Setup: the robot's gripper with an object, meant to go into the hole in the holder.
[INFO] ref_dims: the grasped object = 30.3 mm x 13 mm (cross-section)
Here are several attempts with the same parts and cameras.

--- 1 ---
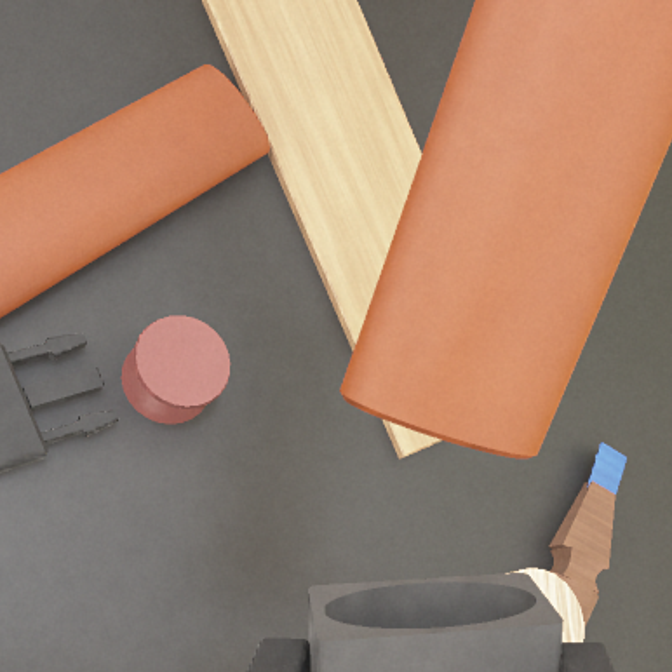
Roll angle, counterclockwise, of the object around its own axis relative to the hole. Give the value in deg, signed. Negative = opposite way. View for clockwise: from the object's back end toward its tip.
0
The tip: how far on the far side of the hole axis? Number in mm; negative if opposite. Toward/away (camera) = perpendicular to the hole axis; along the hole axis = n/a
-2.6
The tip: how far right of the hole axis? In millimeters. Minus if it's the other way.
0.3
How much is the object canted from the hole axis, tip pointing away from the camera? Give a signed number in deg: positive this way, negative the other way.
0
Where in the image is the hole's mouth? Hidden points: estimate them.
(432, 603)

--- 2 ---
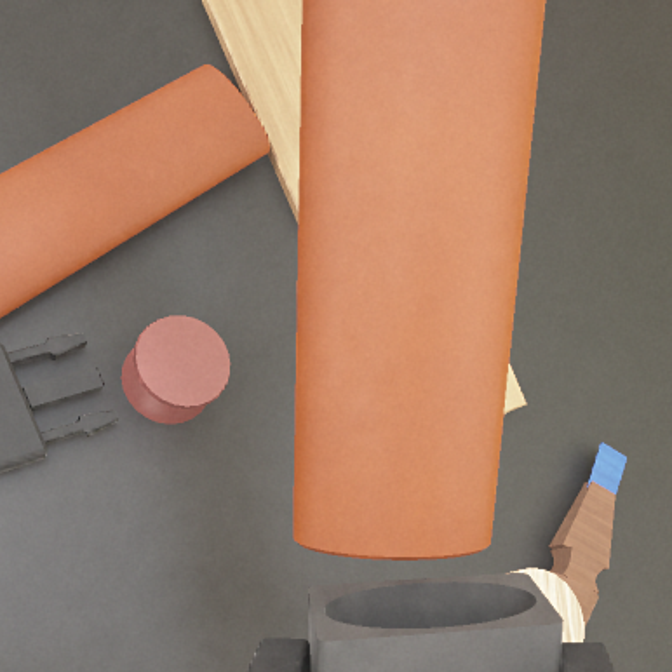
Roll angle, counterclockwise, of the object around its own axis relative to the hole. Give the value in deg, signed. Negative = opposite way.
-6
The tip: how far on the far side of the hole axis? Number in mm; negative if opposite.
2.4
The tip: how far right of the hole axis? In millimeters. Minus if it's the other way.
-6.2
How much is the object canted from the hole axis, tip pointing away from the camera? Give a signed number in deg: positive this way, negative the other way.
2
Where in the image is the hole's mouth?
(432, 603)
